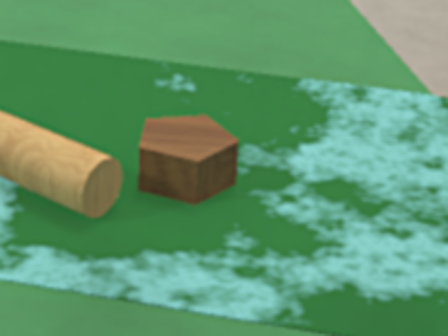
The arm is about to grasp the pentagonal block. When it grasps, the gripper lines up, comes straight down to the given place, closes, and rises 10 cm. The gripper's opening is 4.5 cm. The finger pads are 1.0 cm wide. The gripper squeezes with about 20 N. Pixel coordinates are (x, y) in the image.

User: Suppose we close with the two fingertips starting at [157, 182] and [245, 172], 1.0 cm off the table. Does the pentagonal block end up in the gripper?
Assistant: No
